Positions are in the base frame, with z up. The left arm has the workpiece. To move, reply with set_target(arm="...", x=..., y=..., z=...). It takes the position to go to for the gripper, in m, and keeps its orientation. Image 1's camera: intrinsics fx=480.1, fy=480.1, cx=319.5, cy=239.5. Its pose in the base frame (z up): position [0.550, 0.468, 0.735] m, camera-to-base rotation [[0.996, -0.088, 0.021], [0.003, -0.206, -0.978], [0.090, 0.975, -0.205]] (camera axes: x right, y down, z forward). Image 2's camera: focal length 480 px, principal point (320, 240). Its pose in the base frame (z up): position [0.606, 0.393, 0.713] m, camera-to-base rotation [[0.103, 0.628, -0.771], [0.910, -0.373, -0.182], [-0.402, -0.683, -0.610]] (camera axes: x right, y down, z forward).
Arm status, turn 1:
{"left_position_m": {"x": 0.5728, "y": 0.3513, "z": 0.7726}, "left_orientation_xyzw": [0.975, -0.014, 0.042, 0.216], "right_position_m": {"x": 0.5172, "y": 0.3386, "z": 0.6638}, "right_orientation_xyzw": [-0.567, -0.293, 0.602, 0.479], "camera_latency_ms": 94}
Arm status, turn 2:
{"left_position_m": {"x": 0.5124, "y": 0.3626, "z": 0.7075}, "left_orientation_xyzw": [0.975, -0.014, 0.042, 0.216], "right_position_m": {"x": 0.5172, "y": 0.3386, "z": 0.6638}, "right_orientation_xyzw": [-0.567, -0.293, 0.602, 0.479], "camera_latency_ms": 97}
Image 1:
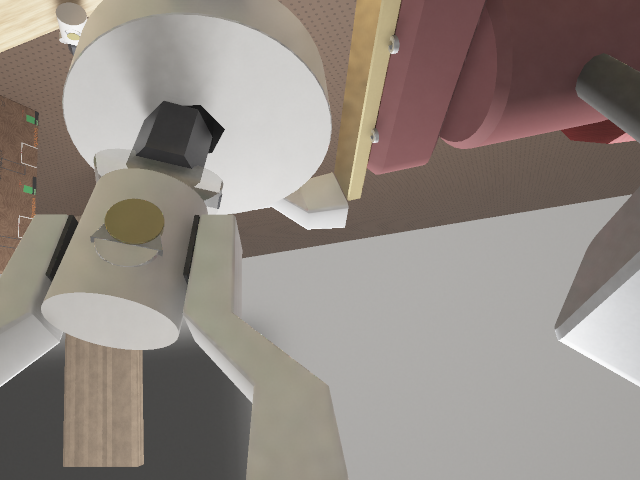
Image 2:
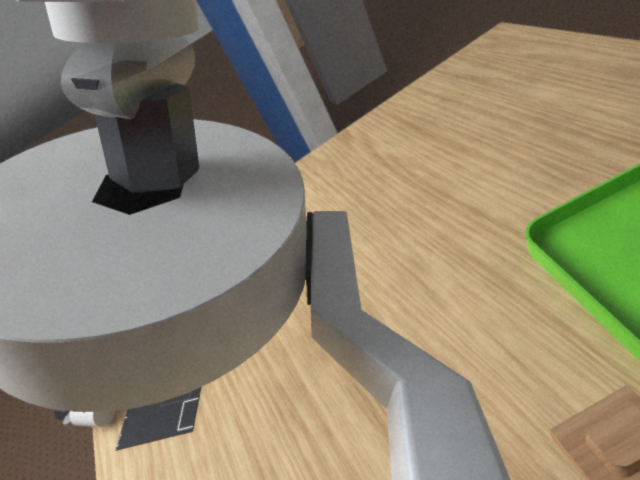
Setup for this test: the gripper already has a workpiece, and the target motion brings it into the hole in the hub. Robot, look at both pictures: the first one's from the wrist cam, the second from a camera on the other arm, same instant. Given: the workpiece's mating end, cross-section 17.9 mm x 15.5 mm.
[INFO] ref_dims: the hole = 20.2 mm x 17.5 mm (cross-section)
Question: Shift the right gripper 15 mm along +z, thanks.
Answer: set_target(arm="right", x=0.5172, y=0.3386, z=0.6788)
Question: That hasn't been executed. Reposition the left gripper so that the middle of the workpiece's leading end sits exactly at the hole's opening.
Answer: set_target(arm="left", x=0.5139, y=0.3593, z=0.7074)
